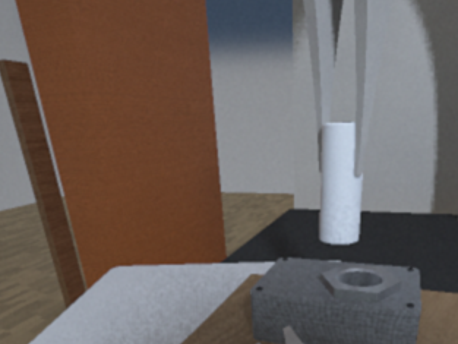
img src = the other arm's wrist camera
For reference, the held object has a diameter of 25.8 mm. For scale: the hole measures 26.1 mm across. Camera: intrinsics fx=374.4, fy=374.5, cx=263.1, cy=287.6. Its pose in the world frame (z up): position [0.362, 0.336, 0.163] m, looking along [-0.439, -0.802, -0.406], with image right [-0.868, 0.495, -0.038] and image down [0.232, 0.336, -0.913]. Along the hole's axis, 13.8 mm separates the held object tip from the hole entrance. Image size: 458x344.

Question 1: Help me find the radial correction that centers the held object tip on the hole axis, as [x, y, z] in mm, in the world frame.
[11.8, 34.4, 0.0]

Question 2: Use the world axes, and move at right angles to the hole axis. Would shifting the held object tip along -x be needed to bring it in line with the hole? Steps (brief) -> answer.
Move right ≈ 14.5 mm, along [-0.74, 0.68, 0.00]
Move to the far side ≈ -33.3 mm, along [-0.68, -0.74, 0.00]
x: 14.5 × -0.74 + -33.3 × -0.68 = 11.9 mm
So: No

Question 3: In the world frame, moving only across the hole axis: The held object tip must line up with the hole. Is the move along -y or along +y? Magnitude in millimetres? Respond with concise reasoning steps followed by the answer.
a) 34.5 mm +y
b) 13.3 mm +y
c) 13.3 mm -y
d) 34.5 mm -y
Move right ≈ 14.5 mm, along [-0.74, 0.68, 0.00]
Move to the far side ≈ -33.3 mm, along [-0.68, -0.74, 0.00]
y: 14.5 × 0.68 + -33.3 × -0.74 = 34.5 mm
So: a

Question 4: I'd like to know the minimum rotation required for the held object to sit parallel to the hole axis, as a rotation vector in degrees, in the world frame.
[0, 0, 0]

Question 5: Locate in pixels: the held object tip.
(338, 238)

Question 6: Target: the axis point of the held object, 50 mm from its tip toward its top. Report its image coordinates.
(342, 160)

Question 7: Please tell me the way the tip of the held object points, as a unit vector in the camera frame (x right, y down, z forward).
[0.04, 0.91, 0.41]

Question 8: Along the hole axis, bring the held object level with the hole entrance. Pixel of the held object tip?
(337, 257)

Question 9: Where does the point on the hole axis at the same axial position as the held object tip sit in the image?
(361, 255)

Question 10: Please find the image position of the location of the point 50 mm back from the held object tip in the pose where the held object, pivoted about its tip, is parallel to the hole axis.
(342, 160)

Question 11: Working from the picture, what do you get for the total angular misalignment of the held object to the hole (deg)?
0°
